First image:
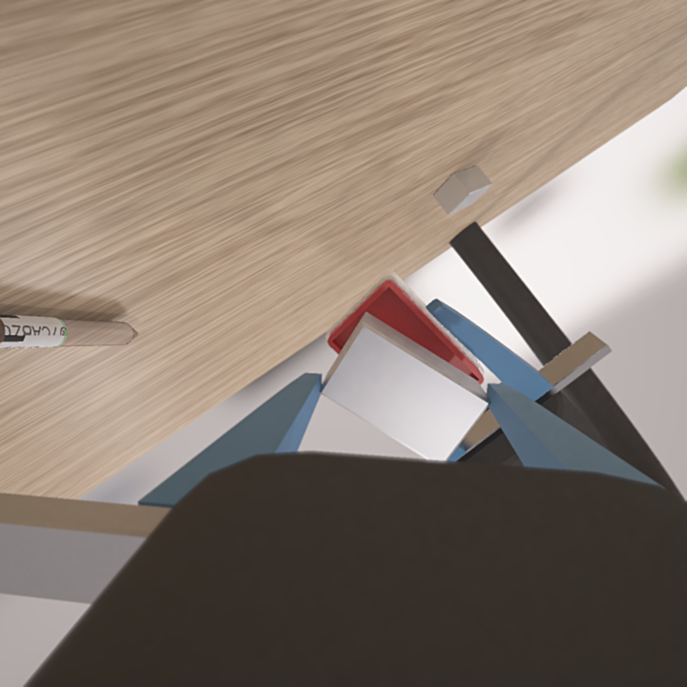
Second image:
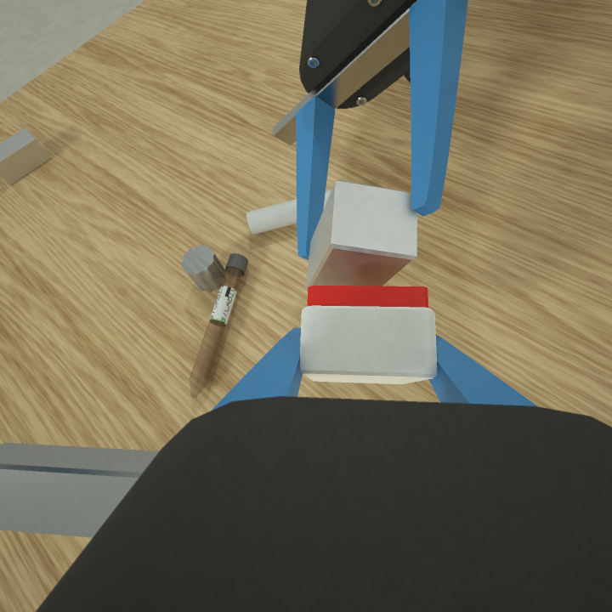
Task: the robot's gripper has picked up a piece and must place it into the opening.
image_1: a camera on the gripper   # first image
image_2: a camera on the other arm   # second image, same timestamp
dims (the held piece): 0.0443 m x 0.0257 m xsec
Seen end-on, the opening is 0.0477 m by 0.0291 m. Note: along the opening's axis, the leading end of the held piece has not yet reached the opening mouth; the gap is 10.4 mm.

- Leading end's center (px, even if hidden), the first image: [400, 376]
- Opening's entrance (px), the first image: [405, 360]
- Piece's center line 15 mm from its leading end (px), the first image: [402, 389]
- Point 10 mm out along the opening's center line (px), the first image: [406, 369]
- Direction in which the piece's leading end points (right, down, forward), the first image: [0.11, -0.22, 0.97]
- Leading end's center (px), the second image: [352, 278]
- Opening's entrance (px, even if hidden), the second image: [361, 307]
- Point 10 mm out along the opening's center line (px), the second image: [361, 279]
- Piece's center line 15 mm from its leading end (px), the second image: [355, 238]
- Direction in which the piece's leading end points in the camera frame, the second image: [-0.09, 0.96, -0.26]
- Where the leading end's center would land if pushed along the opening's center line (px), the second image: [352, 307]
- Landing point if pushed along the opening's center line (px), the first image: [399, 366]
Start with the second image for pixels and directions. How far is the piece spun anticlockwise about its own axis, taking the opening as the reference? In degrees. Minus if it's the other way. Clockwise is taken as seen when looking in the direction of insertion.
+14
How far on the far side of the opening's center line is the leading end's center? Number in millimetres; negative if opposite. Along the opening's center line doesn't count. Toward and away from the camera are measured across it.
-0.5
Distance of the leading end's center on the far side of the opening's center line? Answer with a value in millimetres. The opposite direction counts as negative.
-0.5
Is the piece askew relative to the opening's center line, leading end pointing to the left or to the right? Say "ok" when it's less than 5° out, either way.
ok
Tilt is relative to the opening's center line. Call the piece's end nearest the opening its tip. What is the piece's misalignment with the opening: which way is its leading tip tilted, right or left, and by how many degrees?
Left, 3 degrees
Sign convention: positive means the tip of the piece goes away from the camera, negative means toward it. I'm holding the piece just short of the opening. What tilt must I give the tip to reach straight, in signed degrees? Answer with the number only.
3
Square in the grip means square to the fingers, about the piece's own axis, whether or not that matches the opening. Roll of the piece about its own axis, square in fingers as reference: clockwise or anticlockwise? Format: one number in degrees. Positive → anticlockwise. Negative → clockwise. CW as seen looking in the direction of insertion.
-30
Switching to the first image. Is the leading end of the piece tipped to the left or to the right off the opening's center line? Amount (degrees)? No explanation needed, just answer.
1° left
